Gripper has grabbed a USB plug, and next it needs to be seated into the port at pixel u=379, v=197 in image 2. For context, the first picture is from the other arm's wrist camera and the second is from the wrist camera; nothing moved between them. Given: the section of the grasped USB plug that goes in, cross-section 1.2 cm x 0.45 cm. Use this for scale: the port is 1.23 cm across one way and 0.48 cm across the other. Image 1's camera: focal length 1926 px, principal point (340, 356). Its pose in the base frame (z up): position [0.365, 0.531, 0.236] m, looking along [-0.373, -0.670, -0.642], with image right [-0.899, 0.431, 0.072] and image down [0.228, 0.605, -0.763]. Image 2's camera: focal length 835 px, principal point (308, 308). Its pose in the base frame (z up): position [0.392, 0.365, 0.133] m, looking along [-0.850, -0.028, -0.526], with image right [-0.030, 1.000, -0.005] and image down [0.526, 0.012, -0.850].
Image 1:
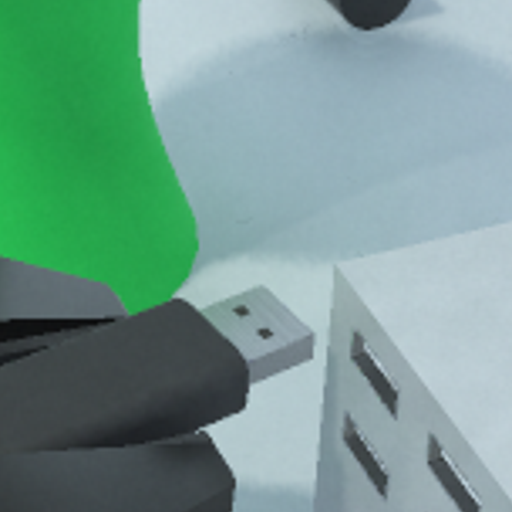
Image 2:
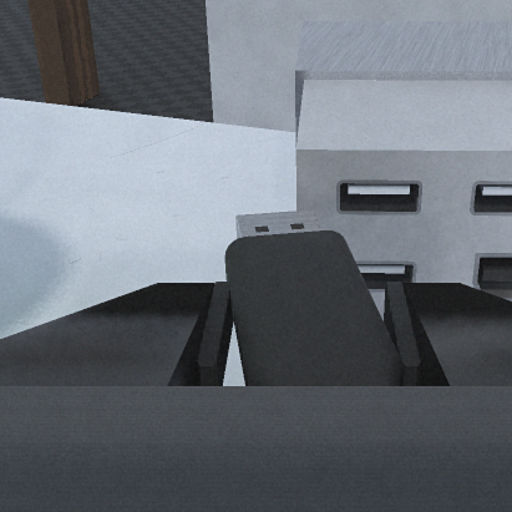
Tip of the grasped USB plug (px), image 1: (288, 320)
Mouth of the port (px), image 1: (374, 372)
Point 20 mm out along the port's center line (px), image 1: (228, 410)
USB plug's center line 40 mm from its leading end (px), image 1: (20, 431)
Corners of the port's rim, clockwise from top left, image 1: (354, 328), (398, 388), (394, 417), (352, 357)
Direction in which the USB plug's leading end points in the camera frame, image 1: [0.80, -0.34, 0.50]
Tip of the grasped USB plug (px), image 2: (274, 225)
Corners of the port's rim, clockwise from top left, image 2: (340, 183), (419, 183), (417, 211), (339, 211)
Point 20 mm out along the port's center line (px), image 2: (385, 257)
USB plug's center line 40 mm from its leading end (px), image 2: (322, 375)
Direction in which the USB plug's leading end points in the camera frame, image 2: [-0.17, -0.51, 0.84]
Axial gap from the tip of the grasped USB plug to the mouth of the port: 4 mm
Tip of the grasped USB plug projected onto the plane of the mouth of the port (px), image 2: (276, 212)
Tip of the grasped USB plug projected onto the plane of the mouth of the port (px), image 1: (318, 313)
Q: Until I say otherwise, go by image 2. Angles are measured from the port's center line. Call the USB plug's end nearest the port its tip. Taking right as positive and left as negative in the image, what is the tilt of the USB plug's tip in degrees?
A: -11.5°
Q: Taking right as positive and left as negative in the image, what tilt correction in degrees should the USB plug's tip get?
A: 11.5°
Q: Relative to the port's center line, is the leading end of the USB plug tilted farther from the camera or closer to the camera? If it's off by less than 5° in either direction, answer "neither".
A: neither
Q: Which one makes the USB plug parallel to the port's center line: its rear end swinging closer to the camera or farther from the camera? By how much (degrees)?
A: Farther, 0.4°
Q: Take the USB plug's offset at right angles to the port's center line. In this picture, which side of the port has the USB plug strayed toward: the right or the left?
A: It has strayed toward the left.
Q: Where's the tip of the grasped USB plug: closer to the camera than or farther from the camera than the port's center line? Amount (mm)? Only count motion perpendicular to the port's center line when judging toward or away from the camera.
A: Farther, 3 mm
